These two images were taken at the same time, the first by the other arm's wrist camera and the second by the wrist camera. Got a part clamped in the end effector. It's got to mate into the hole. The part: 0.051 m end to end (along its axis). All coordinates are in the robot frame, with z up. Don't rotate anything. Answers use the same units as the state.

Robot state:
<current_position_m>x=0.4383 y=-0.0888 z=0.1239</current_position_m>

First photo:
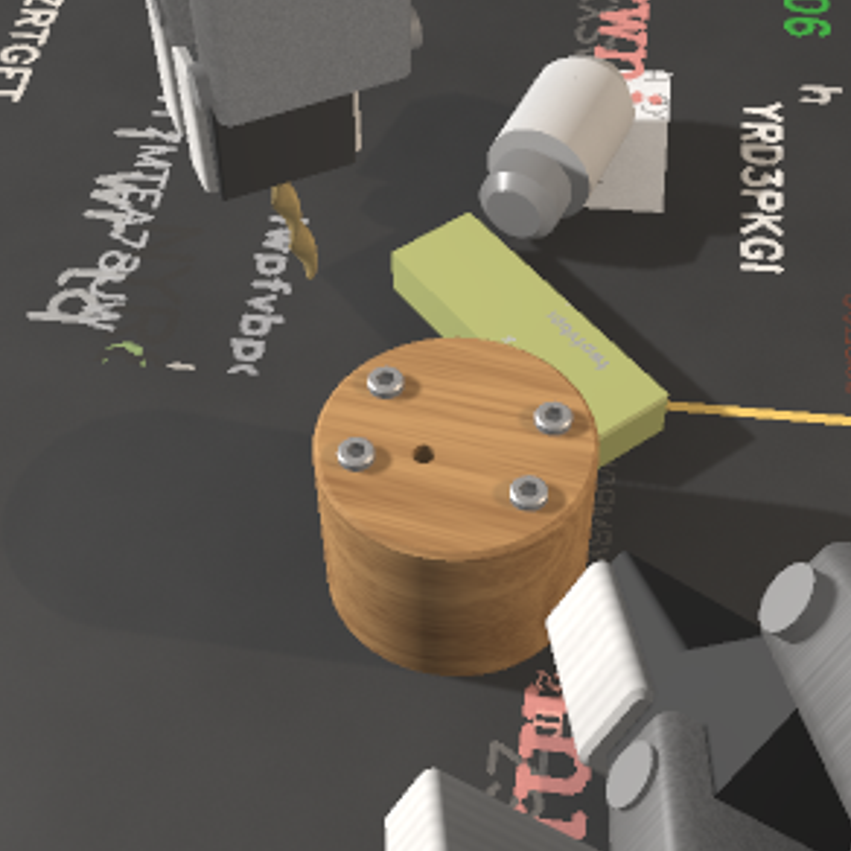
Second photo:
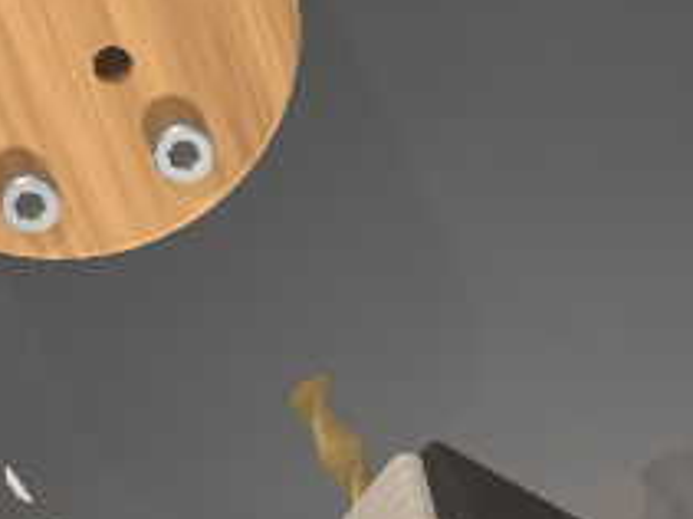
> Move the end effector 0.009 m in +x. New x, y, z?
x=0.4473 y=-0.0888 z=0.1239
